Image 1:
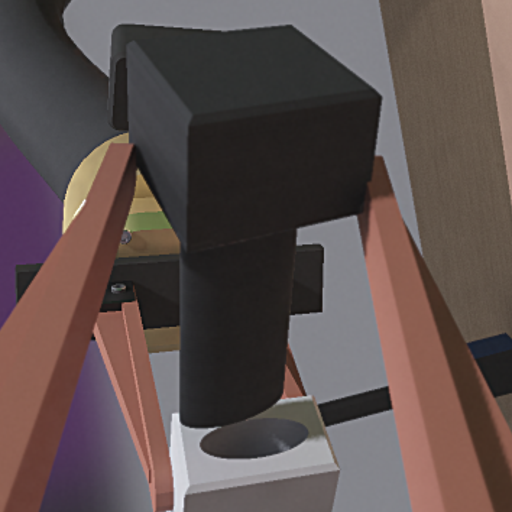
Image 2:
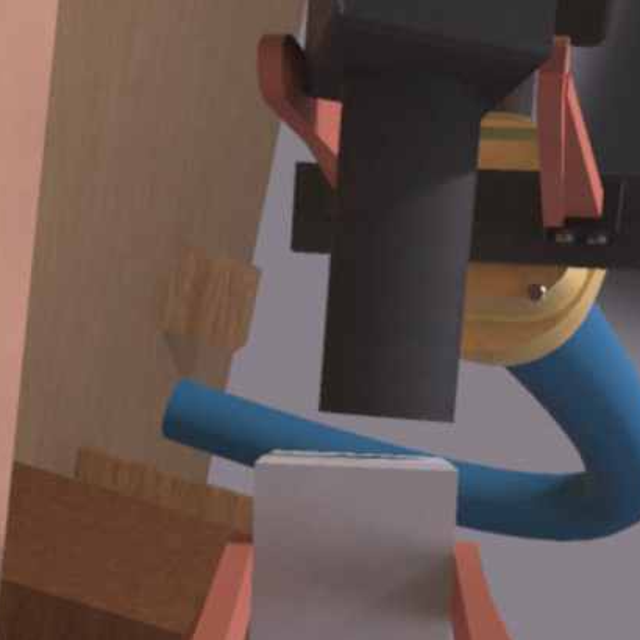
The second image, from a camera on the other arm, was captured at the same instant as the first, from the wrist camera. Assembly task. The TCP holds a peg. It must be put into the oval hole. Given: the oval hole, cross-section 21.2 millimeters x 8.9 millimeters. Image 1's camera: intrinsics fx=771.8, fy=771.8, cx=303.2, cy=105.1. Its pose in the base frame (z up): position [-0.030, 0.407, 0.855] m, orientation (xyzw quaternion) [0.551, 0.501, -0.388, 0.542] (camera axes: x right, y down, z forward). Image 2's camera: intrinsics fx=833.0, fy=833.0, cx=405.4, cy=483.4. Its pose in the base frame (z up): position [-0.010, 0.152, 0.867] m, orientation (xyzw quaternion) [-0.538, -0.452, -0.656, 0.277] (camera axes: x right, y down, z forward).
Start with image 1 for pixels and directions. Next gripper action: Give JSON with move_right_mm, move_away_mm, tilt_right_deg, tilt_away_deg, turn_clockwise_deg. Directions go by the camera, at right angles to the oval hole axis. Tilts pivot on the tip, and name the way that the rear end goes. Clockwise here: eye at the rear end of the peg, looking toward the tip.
{"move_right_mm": 4.9, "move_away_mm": -1.8, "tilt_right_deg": 2, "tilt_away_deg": 0, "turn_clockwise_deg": 11}

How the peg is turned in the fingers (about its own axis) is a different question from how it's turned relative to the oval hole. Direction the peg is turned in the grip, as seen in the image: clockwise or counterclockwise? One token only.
counterclockwise

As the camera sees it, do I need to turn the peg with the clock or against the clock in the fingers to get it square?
with

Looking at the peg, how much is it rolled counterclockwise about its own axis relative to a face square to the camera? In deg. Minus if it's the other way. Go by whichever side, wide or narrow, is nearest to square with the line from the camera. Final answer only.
24
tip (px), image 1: (232, 404)
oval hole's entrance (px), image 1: (255, 438)
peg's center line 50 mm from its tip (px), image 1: (243, 177)
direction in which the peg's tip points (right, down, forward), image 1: [-0.07, 0.90, 0.43]
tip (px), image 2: (387, 417)
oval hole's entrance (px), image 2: (357, 456)
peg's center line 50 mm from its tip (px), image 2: (416, 69)
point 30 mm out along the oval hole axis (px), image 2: (365, 258)
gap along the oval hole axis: 6 mm
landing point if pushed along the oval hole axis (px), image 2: (385, 458)
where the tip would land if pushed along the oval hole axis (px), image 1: (230, 427)

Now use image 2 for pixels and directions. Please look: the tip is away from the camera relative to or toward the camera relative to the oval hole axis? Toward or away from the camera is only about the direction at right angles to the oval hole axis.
toward

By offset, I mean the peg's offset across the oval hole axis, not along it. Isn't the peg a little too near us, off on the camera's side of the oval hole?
Yes
